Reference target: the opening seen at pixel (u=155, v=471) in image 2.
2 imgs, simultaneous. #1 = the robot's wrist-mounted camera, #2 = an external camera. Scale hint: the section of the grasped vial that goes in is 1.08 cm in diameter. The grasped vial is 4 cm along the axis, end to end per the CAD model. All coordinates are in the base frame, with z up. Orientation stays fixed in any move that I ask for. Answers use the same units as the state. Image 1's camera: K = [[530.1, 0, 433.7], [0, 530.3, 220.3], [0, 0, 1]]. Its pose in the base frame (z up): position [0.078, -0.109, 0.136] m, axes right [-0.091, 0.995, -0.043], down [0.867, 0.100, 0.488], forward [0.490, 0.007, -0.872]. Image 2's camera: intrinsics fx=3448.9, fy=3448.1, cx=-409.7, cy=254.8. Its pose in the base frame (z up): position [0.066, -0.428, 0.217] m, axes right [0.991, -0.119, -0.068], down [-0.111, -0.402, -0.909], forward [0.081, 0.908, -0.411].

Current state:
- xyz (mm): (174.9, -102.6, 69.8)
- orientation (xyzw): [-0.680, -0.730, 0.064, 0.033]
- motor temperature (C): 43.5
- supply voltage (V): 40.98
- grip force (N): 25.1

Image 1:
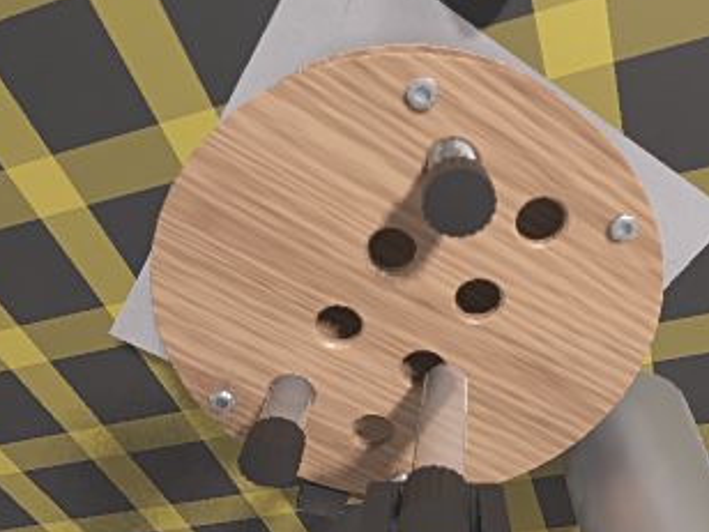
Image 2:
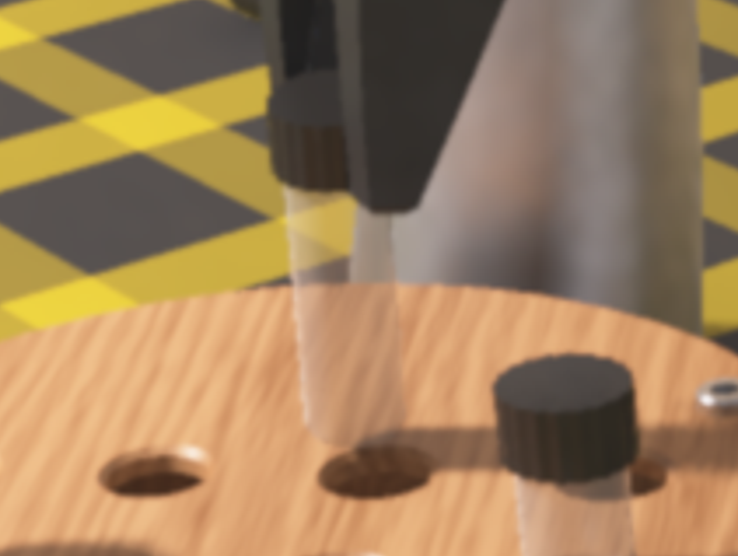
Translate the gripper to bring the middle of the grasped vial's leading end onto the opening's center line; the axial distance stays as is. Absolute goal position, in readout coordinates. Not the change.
(153.5, -97.0, 67.0)

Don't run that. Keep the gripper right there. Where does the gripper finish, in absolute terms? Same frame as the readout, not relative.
(174.9, -102.6, 69.8)

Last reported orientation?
[-0.680, -0.730, 0.064, 0.033]
